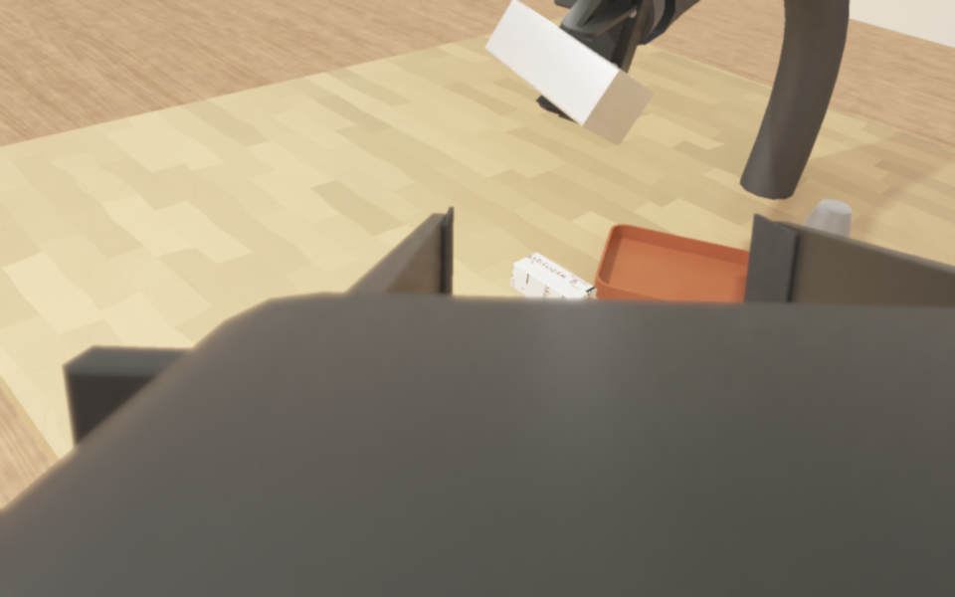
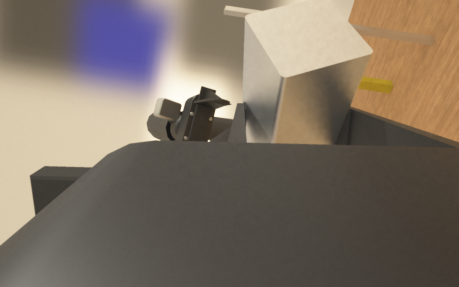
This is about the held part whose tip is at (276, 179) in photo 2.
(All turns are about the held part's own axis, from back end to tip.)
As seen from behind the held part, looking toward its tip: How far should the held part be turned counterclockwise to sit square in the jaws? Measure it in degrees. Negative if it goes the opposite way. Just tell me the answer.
-22

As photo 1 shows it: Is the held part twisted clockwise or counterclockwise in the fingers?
clockwise

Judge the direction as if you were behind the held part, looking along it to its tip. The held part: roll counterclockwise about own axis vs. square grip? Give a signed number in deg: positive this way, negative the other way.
22

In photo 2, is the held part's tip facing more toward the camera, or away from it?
away

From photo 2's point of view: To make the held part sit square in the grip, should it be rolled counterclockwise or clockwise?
clockwise
